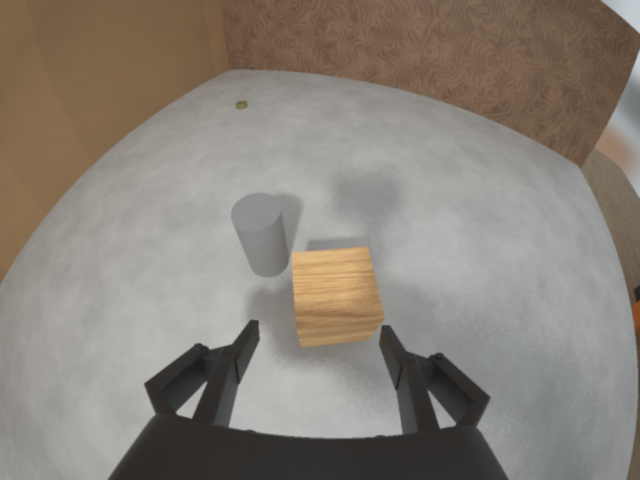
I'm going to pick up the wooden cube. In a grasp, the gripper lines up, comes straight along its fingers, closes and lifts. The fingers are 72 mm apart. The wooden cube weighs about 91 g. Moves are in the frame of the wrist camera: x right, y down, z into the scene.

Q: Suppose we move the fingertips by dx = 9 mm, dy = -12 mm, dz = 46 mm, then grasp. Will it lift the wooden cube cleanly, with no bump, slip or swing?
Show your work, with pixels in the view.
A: Open fingertips: [284, 295] and [379, 298]
Their height above the table: 21 mm
Way in: clear.
The fingers overlap it by 47 mm from their tips.
Width at the pads: 56 mm
Once gripped, the pads press on it head-on.
Weight: about 91 g
Center of mass: [333, 300]
The pads can hold that.
Answer: Yes

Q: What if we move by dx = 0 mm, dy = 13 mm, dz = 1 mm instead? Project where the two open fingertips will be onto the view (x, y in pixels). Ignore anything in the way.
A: [260, 349] and [378, 354]
